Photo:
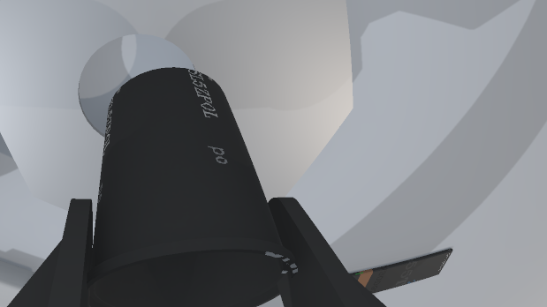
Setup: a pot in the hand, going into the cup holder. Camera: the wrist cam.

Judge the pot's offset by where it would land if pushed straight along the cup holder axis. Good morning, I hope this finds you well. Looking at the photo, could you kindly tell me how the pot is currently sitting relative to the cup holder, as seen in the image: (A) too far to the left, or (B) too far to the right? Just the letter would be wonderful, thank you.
B

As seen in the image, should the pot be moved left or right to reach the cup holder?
Left

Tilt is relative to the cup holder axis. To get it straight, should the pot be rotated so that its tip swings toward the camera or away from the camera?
Away from the camera

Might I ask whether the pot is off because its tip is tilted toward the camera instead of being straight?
Yes

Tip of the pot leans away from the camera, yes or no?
No

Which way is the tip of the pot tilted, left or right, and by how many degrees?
Right, 4.0 degrees

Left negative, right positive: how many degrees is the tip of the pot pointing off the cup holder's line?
4.0°

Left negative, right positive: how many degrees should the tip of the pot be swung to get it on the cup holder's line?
-4.0°
